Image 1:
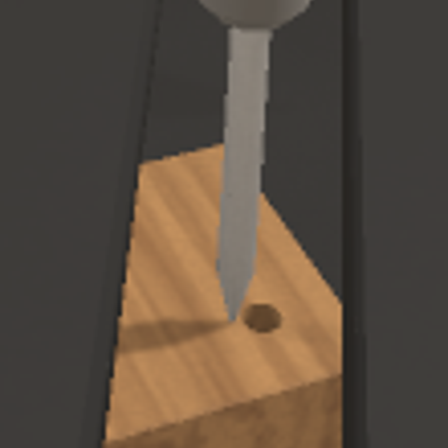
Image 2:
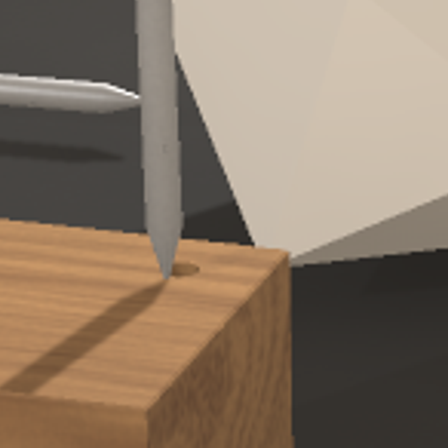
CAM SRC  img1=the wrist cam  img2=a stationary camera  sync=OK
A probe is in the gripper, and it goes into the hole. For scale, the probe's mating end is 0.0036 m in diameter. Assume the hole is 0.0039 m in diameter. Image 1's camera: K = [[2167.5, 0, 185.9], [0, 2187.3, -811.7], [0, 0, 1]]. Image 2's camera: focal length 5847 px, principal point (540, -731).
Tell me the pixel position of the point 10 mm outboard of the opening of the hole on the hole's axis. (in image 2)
(178, 174)
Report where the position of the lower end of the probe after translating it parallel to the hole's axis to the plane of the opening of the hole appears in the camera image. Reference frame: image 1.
(232, 322)
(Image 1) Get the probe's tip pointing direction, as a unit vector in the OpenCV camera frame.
[-0.05, 0.99, 0.16]
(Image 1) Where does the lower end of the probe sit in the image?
(232, 321)
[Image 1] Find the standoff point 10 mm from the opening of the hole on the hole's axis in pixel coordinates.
(268, 222)
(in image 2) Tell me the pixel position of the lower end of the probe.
(166, 278)
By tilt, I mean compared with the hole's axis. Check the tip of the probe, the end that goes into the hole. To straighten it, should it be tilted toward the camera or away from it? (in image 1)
Away from it
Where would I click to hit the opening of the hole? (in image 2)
(180, 269)
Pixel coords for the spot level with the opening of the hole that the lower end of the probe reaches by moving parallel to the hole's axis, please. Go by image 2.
(166, 280)
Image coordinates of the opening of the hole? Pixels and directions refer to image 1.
(261, 317)
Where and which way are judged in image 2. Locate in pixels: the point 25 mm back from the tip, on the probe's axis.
(155, 35)
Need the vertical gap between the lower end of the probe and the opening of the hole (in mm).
0.2 mm
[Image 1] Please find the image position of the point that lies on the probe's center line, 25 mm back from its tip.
(247, 72)
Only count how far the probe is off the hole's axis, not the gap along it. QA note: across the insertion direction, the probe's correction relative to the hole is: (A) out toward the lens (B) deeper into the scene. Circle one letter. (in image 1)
B
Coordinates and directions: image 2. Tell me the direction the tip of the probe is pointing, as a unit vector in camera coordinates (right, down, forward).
[0.03, 0.98, 0.19]
